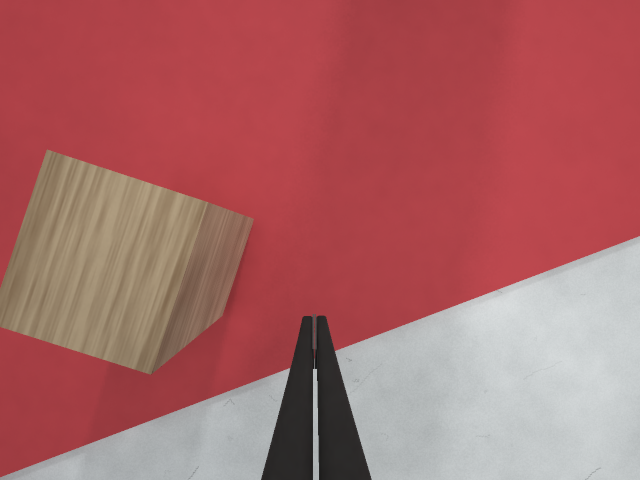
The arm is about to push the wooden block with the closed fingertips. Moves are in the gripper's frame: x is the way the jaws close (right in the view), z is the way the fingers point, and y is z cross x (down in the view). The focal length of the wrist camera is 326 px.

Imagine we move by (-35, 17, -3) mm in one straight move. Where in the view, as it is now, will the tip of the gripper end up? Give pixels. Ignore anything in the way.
(227, 363)

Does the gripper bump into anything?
No.
